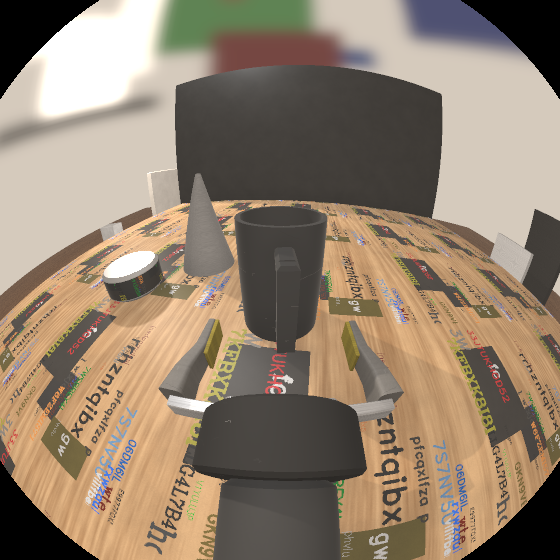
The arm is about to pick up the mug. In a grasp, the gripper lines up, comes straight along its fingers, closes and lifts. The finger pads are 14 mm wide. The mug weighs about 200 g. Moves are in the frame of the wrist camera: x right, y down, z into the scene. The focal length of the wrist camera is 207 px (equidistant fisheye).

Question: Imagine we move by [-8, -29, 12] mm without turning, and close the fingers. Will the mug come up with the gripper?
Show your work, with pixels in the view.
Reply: Open fingertips: [213, 280] and [326, 282]
Their height above the table: 61 mm
Way in: clear.
The fingers overlap it by 25 mm from their tips.
Width at the pads: 12 mm
Once gripped, the pads press on it head-on.
Weight: about 200 g
Center of mass: [281, 281]
The pads can hold that.
Answer: Yes
